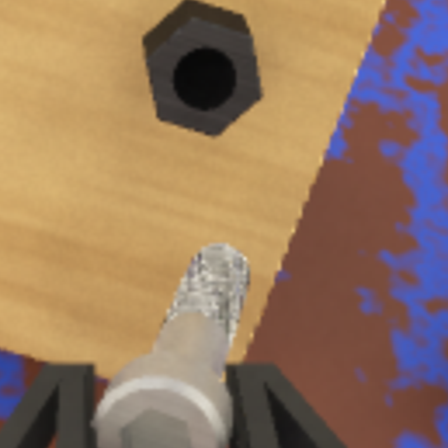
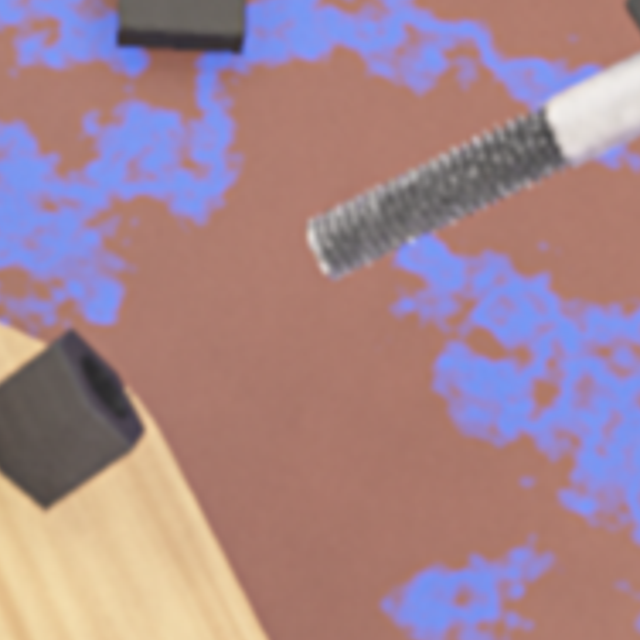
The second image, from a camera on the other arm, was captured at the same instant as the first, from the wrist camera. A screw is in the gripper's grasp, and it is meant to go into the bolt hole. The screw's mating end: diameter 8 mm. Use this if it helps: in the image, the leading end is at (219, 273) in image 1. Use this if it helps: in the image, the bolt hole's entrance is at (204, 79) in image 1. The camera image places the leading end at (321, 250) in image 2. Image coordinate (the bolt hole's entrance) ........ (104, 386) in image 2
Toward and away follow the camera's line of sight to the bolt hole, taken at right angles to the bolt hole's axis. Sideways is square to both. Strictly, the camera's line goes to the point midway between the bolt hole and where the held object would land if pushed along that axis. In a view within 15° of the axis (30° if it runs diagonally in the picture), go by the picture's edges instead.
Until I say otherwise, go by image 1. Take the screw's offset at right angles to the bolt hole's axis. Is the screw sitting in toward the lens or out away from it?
out
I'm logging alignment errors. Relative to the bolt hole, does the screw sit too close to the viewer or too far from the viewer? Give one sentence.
It sits too far from the viewer.
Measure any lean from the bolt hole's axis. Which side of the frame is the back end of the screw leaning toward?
Left
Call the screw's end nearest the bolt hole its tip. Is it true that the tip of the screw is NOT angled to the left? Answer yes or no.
yes
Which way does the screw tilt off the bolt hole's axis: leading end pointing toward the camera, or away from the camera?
away
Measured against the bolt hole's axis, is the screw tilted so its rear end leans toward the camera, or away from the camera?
toward
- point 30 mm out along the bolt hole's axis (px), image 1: (221, 144)
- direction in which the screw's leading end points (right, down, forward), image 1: [0.18, -0.34, 0.92]
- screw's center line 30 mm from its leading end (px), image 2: (569, 129)
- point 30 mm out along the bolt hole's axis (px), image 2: (326, 227)
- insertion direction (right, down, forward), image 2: [-0.78, 0.50, 0.37]
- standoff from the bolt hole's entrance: 26.1 mm
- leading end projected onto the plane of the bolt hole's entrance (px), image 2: (146, 375)
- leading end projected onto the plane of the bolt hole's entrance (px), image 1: (205, 203)
